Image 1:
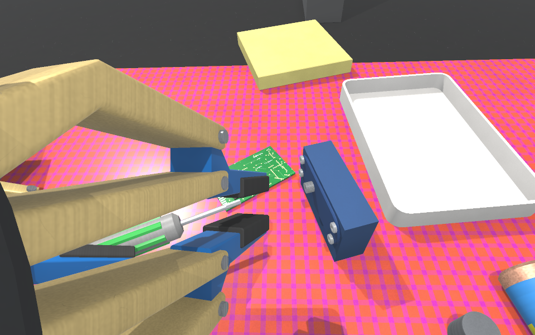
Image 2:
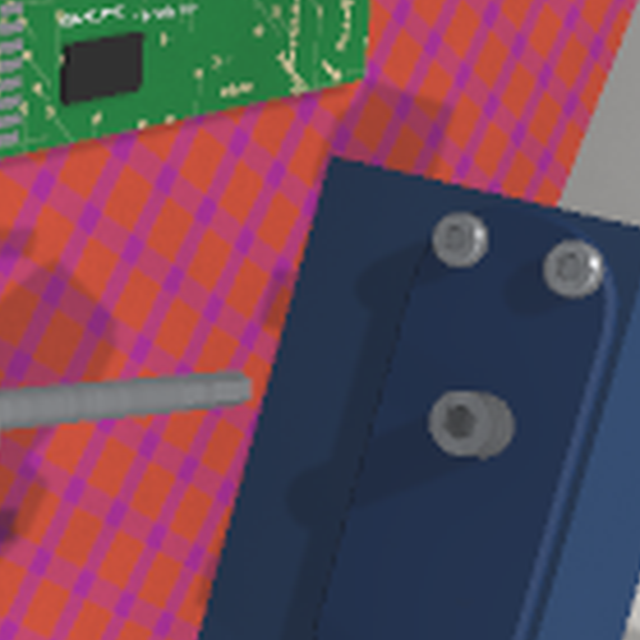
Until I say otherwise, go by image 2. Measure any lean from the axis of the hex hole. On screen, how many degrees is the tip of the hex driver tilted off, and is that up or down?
7.9°, up
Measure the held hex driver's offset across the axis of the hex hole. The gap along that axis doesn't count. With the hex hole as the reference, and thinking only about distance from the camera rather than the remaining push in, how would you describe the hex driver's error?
Closer to the camera than the target
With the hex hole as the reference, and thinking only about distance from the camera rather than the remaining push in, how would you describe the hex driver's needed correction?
Further from the camera
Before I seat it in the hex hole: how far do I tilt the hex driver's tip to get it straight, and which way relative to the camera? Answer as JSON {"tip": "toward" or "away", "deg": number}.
{"tip": "away", "deg": 1.7}
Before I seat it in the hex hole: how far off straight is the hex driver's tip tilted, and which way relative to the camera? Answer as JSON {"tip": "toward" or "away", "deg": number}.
{"tip": "toward", "deg": 1.7}
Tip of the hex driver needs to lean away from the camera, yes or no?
Yes
